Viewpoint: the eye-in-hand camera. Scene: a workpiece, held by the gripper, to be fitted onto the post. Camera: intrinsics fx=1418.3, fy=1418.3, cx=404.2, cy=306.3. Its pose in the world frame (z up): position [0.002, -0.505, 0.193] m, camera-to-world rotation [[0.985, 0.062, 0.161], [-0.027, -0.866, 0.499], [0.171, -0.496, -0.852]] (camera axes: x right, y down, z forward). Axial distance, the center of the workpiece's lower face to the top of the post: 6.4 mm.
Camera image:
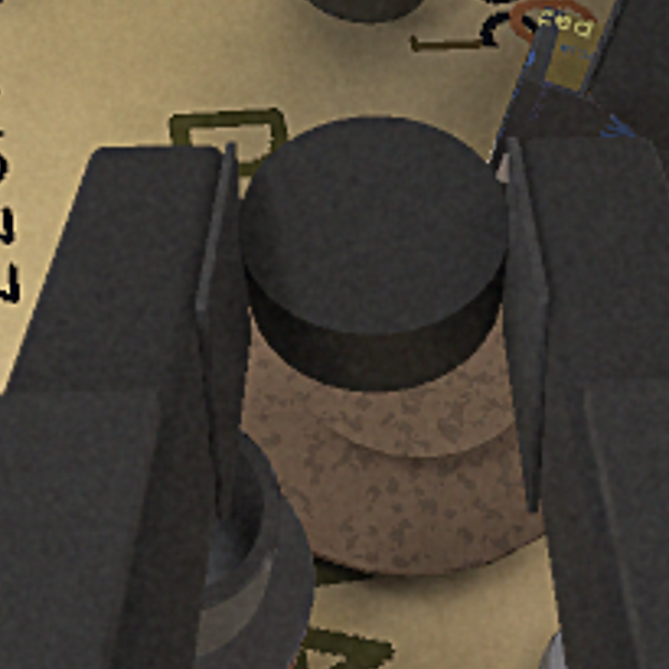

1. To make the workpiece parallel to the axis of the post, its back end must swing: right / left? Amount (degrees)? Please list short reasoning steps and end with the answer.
Leading end at (376, 283)
10 mm back along its center line: (374, 226)
If it were straight, that would be at (391, 231)
The difference has a component of 18.0 px left
At about 10.16 px/mm, that's 18.0 / 10.16 = 1.8 mm
Its back end leans asin(1.8 / 10) = 10° that way, so its leading end points right
So: 10° right

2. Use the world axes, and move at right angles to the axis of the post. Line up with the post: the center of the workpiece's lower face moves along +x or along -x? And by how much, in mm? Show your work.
Move right ≈ -15.4 mm, along [0.99, -0.17, 0.00]
Move to the far side ≈ -25.9 mm, along [0.17, 0.99, 0.00]
x: -15.4 × 0.99 + -25.9 × 0.17 = -19.6 mm
So: 19.6 mm -x

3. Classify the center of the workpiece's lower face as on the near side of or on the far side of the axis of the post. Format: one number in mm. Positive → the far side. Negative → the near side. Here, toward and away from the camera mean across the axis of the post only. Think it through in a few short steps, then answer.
Leading end at (376, 283), post at (172, 505)
Gap along the axis ≈ 6.4 mm
Pushed straight on, it lands at (366, 313)
Its miss has a component of 226.4 px to the far side
Scale that way ≈ 8.73 px/mm
Offset = 226.4 / 8.73 = 25.9 mm
So: 25.9

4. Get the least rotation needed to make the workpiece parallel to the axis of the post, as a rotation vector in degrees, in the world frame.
[3, 10, 0]

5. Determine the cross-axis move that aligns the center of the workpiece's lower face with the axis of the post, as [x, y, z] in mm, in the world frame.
[-19.5, -23.0, 0.0]

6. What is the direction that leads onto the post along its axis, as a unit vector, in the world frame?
[0.00, 0.00, -1.00]

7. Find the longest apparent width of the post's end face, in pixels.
215

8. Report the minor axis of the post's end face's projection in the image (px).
198

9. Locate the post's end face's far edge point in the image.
(195, 412)

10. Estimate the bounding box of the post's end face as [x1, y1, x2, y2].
[63, 409, 278, 608]

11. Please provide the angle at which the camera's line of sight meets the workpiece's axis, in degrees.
34

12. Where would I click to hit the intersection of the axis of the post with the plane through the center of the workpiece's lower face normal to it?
(175, 480)
